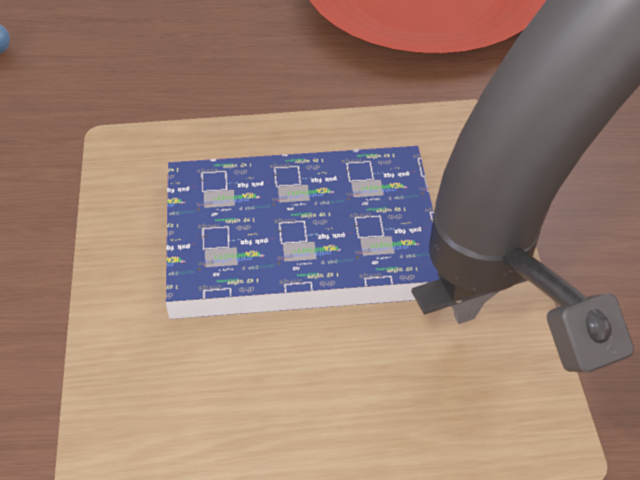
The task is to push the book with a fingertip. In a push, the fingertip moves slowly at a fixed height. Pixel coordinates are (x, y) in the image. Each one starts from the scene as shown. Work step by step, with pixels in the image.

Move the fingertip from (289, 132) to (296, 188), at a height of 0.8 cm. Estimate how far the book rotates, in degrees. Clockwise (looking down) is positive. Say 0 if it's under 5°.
Center of mass: (301, 227)
Looking along the push, its line passes 0.1 cm right of the center of mass.
That leaves almost no lever to turn it.
Answer: 0

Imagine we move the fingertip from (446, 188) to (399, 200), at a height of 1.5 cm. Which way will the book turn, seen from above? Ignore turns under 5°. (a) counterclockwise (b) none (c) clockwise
Center of mass: (301, 227)
The line of the push goes through the center of mass.
That leaves almost no lever to turn it.
Answer: b
